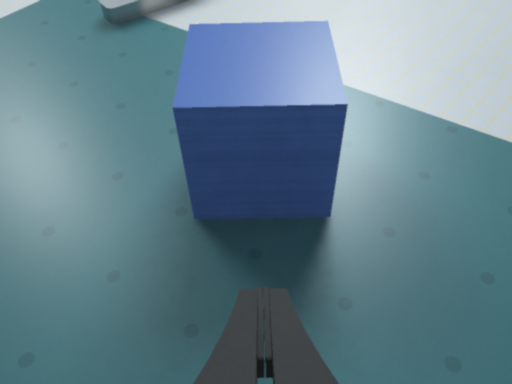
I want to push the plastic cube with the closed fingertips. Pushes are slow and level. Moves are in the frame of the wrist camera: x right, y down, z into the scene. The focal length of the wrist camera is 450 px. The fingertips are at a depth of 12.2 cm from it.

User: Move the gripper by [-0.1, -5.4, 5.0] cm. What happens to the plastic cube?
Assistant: It slides along with almost no turn.

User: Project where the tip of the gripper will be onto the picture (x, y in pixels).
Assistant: [258, 124]

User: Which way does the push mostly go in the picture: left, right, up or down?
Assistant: up

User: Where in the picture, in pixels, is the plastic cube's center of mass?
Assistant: [260, 120]
